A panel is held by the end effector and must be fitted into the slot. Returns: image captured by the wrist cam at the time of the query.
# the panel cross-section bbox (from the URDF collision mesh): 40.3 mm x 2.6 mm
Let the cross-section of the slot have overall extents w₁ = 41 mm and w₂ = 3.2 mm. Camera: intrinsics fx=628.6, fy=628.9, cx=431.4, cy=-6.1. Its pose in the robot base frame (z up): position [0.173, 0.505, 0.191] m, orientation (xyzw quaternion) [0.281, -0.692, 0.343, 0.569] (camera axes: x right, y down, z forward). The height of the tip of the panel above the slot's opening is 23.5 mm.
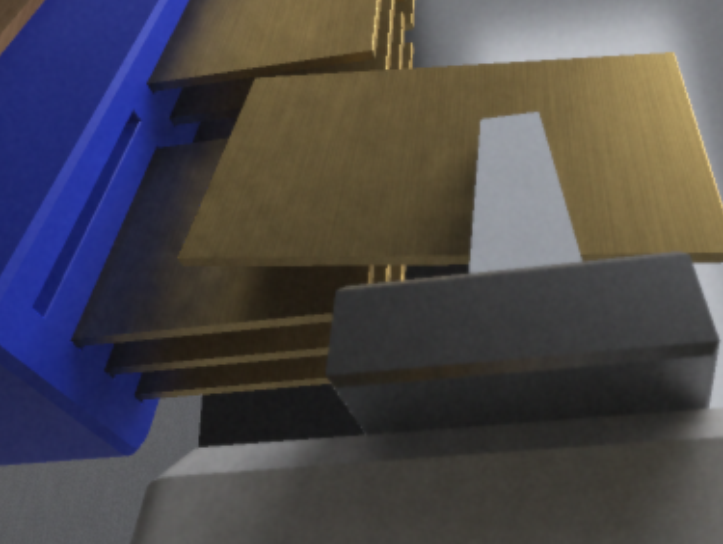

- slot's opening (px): (95, 200)
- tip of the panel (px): (223, 160)
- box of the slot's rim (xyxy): [33, 110, 140, 317]
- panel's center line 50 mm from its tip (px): (491, 149)
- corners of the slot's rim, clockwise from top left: (133, 110), (140, 121), (45, 317), (33, 307)
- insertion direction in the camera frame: [-0.98, 0.16, 0.12]
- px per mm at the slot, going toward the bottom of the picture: 5.7
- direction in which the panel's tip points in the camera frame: [-0.98, 0.08, 0.17]
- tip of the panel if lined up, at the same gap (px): (215, 184)
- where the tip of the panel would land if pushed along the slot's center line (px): (107, 175)

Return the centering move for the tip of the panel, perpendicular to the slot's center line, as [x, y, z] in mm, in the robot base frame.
[0.0, 5.4, 0.0]

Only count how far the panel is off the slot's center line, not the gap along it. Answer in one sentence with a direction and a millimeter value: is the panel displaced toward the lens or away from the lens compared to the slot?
It is displaced 3.5 mm away from the lens.

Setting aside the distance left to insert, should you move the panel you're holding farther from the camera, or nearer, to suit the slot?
Nearer

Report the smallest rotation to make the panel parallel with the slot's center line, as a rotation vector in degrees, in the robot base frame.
[5, 1, 0]

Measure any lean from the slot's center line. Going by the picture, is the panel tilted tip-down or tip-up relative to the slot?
tip-up

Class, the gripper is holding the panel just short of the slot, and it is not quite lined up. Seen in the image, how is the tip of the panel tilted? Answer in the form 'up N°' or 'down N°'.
up 5°

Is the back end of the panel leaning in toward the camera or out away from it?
toward

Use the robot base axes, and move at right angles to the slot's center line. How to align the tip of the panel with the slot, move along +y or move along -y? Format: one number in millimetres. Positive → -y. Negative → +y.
-5.4
